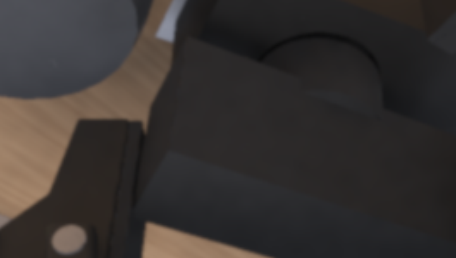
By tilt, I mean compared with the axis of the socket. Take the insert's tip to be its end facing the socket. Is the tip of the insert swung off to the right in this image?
Yes.
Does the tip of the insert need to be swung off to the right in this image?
No.
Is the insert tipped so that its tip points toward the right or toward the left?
Its tip points toward the right.
